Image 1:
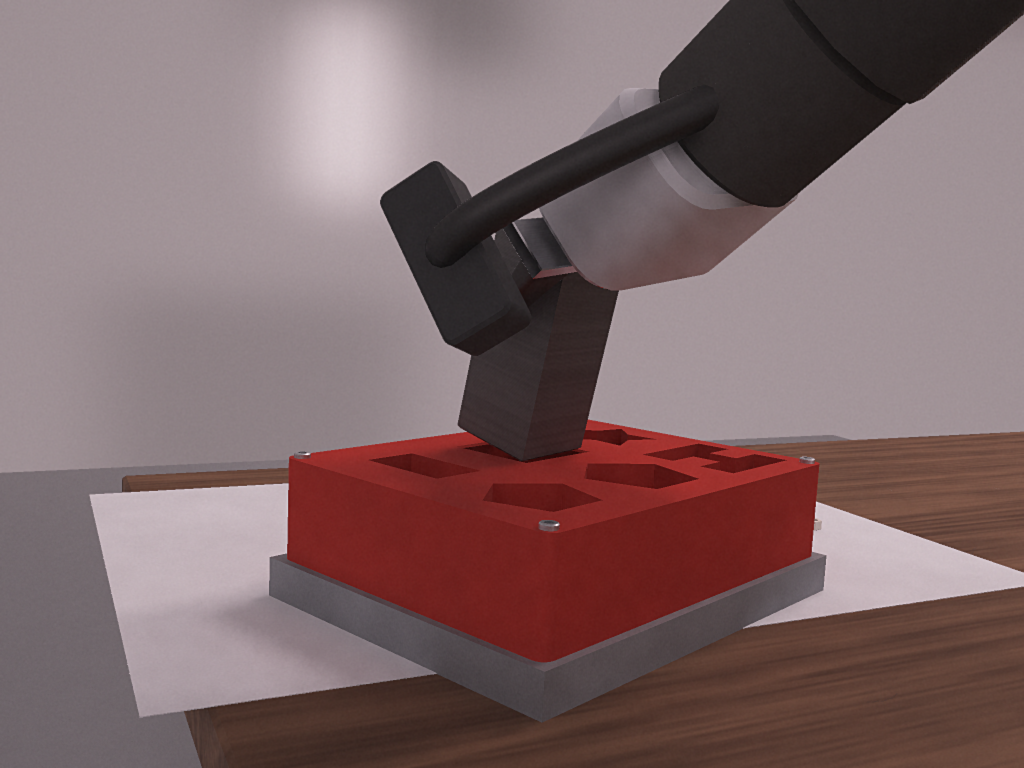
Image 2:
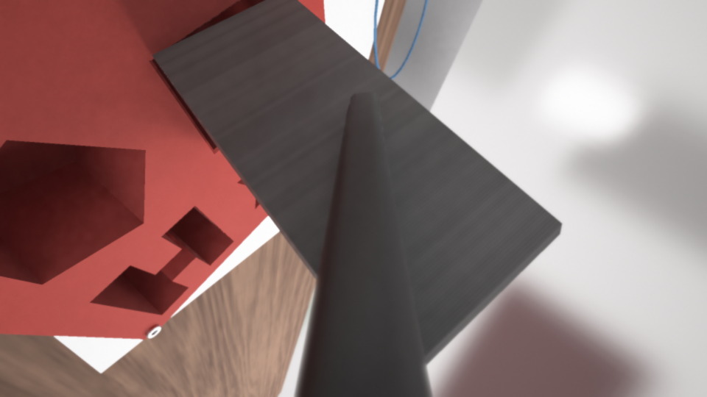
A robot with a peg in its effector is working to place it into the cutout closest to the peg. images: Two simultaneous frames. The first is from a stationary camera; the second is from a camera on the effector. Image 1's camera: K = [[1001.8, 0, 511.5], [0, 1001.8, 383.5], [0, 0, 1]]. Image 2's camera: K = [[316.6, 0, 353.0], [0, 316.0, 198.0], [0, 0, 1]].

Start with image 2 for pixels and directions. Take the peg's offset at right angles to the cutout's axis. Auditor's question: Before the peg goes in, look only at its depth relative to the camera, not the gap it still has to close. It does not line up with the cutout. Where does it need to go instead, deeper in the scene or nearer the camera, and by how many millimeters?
Deeper in the scene, 3.0 mm
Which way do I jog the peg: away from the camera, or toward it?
away
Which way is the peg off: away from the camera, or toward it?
toward
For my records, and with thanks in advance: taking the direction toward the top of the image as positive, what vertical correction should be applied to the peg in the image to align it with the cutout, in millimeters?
-1.4 mm
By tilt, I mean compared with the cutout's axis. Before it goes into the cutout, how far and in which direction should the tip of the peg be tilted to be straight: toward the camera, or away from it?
8° toward the camera
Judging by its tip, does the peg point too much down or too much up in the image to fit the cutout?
up
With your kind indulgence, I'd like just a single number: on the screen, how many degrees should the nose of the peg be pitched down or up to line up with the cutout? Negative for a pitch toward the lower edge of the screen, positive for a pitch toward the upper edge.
-11°
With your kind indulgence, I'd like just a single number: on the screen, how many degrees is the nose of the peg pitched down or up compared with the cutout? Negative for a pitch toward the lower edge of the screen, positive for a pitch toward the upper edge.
+11°
